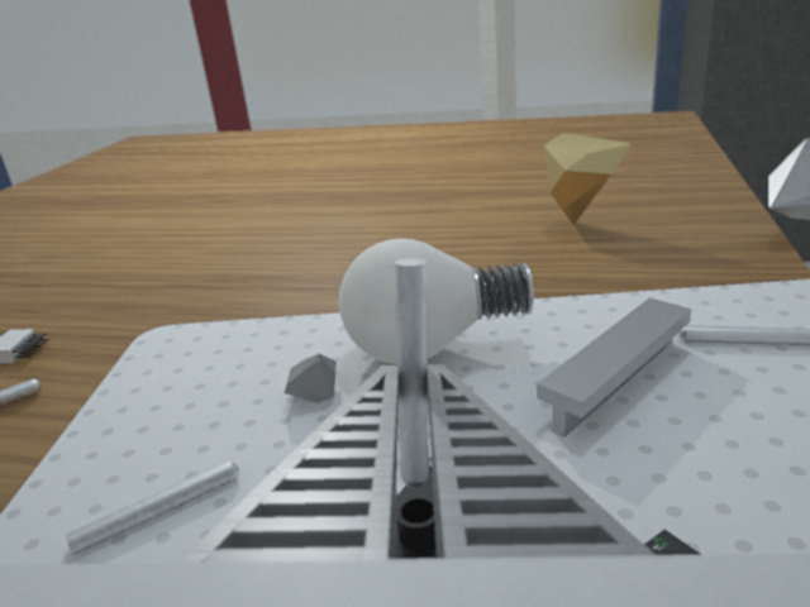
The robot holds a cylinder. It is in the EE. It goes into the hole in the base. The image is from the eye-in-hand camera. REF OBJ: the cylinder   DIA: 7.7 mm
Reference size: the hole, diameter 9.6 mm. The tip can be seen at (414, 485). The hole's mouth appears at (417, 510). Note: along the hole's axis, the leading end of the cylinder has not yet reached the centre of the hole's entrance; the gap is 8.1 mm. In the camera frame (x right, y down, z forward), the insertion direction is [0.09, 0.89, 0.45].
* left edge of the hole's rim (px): (400, 512)
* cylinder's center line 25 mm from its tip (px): (413, 399)
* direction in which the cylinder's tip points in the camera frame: [0.02, 0.96, 0.28]
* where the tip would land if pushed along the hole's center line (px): (417, 507)
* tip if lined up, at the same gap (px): (415, 487)
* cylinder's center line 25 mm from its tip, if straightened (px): (406, 409)
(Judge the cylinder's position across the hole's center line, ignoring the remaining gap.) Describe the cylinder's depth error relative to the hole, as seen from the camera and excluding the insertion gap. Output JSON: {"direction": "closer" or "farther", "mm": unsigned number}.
{"direction": "farther", "mm": 1}
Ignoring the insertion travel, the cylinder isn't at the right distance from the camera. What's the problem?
It's too far from the camera.
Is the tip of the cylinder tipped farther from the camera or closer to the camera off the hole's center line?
closer
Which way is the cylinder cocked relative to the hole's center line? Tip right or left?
left
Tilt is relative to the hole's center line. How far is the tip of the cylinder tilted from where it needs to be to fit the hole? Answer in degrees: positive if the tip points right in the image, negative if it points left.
-4.6°
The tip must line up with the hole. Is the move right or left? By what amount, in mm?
0 mm
